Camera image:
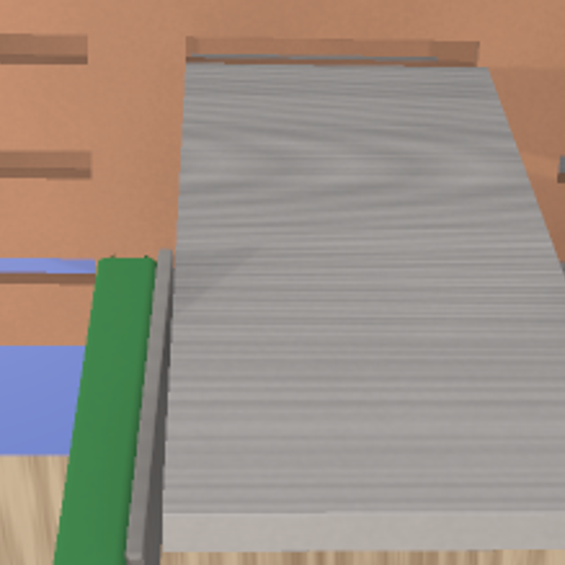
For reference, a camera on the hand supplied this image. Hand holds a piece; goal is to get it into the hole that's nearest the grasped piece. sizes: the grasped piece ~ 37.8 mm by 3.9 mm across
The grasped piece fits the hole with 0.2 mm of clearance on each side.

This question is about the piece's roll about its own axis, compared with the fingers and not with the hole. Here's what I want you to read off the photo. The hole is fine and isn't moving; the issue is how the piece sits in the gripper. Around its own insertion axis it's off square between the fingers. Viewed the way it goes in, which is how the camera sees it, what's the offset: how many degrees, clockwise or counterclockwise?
2 degrees clockwise
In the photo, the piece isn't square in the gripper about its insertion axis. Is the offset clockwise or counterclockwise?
Clockwise
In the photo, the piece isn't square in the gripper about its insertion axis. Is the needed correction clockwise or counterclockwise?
Counterclockwise
